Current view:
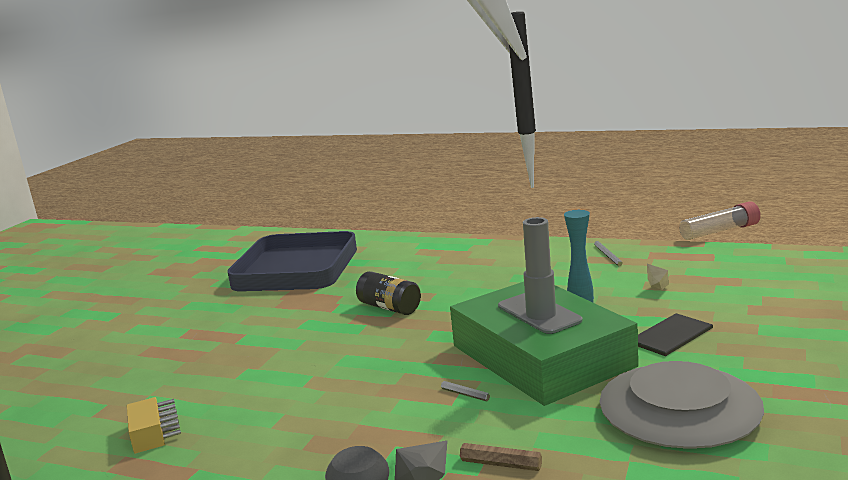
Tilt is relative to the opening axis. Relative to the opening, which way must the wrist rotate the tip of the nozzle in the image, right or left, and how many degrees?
Left, 2 degrees
